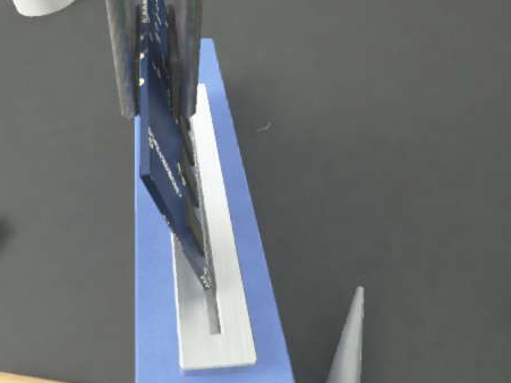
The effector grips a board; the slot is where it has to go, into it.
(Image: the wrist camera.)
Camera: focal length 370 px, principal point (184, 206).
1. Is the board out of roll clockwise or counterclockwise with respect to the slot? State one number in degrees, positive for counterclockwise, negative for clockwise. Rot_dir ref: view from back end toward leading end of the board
-1

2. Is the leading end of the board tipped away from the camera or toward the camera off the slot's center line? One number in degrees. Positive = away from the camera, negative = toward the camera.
3

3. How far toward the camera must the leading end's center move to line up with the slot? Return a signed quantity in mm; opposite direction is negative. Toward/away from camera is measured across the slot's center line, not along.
9.8

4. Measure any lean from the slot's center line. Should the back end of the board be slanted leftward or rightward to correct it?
It should be slanted rightward.

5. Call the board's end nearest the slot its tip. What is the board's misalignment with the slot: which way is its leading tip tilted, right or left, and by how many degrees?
Right, 16 degrees

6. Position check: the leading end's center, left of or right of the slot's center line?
left

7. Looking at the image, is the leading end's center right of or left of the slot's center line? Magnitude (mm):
1.5 mm left
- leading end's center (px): (193, 159)
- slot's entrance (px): (196, 186)
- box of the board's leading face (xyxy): [182, 78, 210, 283]
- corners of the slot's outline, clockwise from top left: (181, 97), (188, 97), (221, 328), (209, 329)
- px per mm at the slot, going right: 3.3
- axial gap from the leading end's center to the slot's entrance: 1.2 mm
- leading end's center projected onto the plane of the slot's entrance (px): (193, 162)
